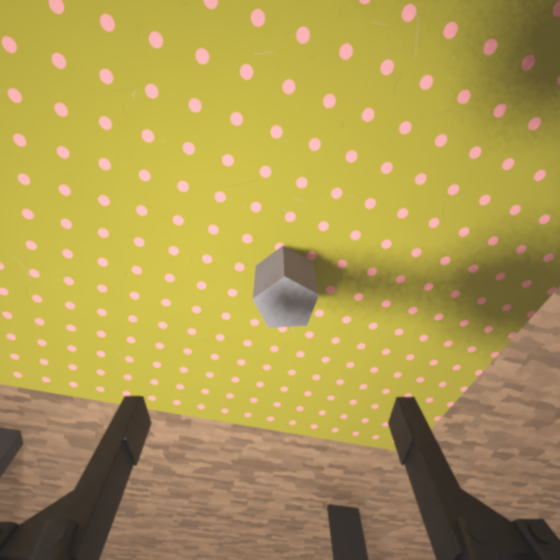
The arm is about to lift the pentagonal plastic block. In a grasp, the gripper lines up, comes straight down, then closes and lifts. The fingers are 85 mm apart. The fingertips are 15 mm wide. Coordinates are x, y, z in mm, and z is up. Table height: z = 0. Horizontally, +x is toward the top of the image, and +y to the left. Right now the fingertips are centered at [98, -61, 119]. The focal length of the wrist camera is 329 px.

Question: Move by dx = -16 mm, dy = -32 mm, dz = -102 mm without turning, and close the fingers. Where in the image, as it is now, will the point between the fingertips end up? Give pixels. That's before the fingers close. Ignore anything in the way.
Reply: [323, 285]

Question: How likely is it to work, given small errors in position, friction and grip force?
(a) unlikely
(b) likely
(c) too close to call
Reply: c

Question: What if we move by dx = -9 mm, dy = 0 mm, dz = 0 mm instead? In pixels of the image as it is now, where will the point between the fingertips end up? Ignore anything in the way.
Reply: [270, 424]

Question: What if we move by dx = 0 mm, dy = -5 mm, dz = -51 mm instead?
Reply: [282, 317]

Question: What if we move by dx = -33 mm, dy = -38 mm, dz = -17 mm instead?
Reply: [356, 422]

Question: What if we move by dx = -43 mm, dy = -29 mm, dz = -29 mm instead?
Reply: [331, 412]
